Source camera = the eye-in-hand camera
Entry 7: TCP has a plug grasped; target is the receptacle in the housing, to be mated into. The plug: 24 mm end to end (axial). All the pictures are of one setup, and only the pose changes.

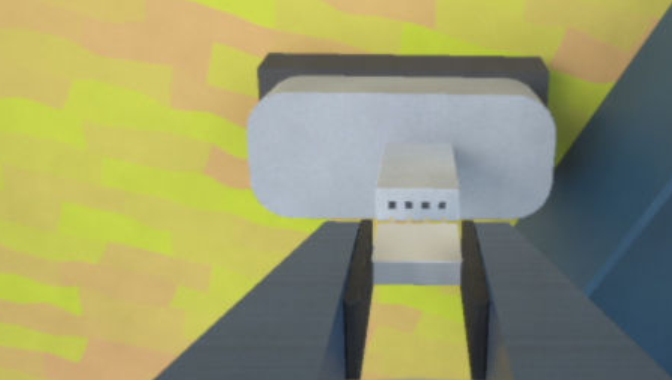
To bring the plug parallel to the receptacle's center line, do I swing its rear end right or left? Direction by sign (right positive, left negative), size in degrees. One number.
0
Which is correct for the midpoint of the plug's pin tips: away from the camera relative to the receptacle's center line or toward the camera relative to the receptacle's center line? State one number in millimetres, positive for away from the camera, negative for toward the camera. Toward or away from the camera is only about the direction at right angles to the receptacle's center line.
0
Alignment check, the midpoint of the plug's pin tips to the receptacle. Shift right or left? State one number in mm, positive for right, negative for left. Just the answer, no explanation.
0

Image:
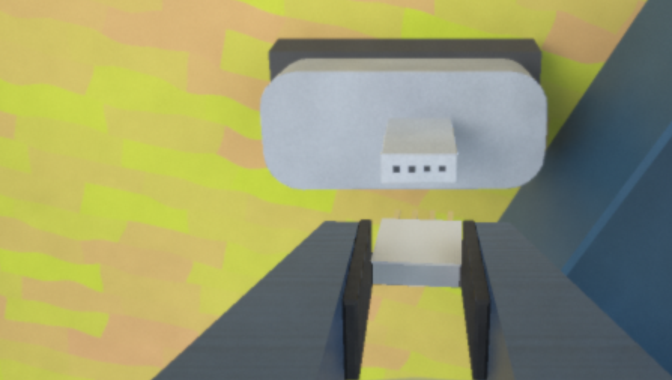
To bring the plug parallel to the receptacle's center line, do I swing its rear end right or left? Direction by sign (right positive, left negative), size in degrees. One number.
4
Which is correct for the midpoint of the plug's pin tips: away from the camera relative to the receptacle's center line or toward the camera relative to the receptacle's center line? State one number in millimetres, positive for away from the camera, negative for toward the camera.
2
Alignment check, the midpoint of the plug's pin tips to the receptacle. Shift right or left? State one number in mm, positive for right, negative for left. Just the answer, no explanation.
-1

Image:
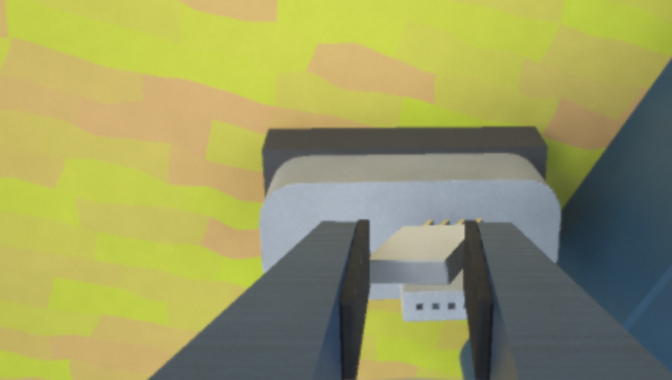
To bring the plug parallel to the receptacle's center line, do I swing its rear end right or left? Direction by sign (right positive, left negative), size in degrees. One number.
27
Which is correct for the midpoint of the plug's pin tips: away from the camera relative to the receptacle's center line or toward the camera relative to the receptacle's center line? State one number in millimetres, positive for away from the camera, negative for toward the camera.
-22
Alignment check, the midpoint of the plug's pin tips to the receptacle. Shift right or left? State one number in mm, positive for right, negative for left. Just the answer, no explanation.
-7

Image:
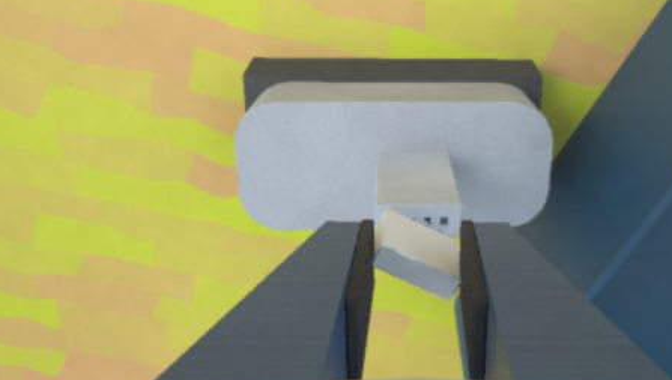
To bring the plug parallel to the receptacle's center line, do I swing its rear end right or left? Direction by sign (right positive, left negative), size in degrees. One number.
2
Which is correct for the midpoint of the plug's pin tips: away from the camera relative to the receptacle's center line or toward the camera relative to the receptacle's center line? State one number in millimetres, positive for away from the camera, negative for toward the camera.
-2
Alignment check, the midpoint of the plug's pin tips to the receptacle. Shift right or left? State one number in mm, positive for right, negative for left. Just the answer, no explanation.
0

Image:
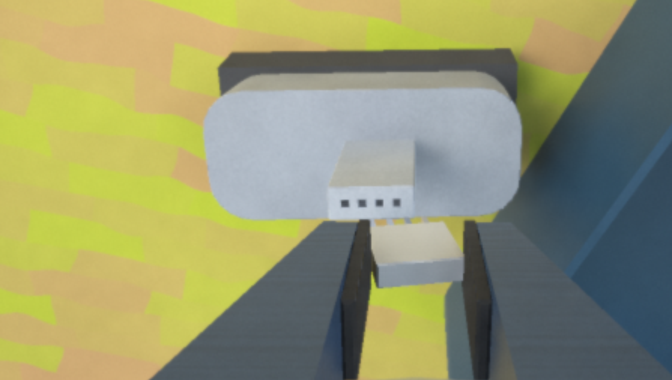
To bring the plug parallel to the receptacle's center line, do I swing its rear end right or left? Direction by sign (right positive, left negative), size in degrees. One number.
-11
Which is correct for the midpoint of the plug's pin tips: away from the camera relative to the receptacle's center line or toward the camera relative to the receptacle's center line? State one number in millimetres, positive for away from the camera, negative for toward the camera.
1
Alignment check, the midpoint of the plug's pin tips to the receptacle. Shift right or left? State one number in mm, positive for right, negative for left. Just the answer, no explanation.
-6

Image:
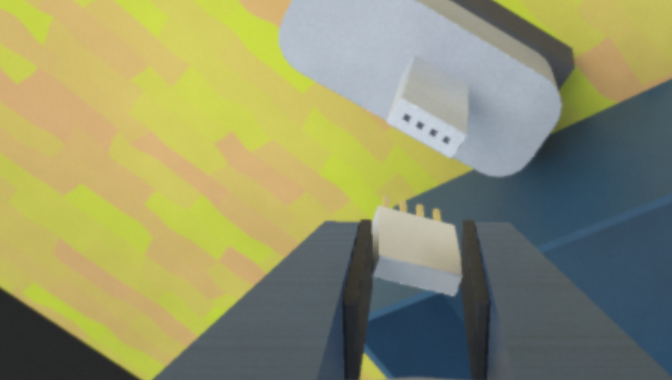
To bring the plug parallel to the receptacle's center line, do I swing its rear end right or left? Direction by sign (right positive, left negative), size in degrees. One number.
-8
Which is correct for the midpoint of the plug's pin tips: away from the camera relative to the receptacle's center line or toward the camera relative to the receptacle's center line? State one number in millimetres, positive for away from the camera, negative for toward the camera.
5
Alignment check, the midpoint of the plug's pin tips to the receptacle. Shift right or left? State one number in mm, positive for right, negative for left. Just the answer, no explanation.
1

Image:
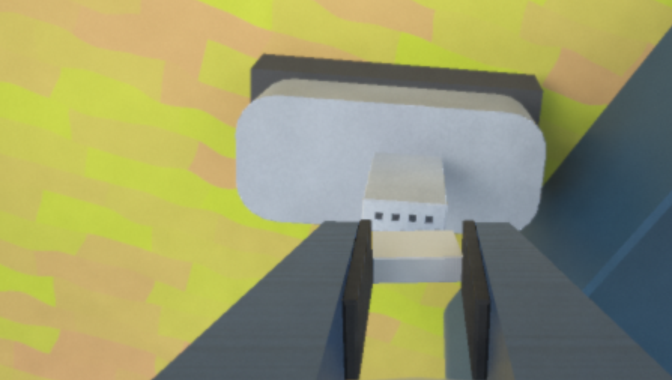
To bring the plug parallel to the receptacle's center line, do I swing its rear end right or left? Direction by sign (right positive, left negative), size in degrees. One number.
-3
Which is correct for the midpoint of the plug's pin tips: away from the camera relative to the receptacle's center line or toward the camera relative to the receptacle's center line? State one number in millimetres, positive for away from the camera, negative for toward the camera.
0
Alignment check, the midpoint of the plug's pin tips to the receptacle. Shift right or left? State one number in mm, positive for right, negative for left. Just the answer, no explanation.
-2

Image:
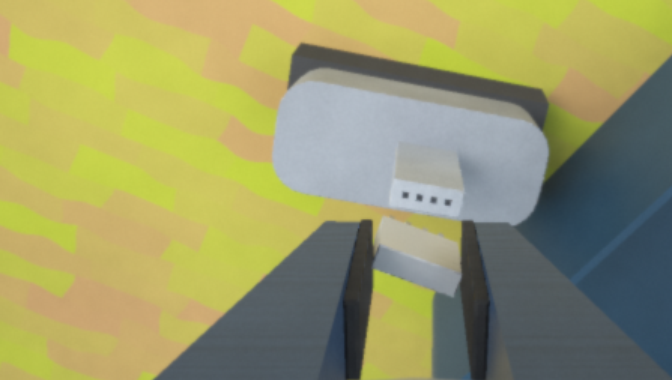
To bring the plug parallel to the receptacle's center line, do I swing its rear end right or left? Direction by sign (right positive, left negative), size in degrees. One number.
-1
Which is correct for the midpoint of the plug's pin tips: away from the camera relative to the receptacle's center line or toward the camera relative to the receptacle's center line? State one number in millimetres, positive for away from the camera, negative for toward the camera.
-5
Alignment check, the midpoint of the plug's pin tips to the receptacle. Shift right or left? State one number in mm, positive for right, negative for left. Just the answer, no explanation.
2
